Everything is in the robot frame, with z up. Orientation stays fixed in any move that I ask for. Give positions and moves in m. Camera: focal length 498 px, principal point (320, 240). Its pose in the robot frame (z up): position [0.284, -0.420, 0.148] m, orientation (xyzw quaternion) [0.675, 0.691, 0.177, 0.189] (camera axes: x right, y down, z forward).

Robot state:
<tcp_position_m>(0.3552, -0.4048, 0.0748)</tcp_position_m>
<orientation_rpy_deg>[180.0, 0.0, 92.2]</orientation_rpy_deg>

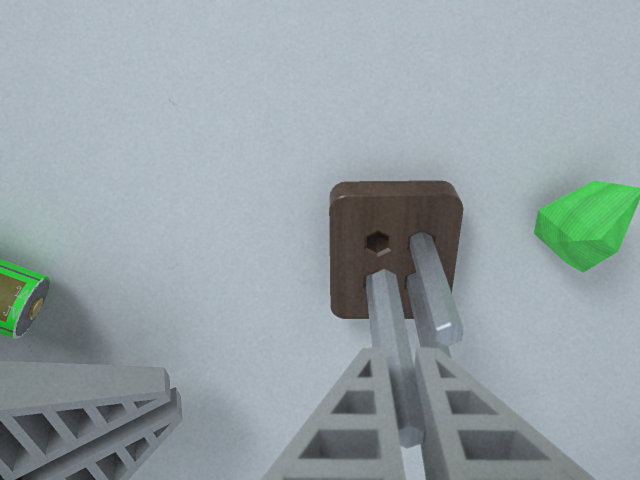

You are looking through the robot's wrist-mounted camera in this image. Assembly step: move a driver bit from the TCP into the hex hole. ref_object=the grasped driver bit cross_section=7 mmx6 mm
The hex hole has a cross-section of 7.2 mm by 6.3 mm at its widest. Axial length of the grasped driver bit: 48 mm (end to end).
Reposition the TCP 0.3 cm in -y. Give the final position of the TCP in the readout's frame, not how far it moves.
(0.3552, -0.4078, 0.0748)

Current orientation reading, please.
[180.0, 0.0, 92.2]
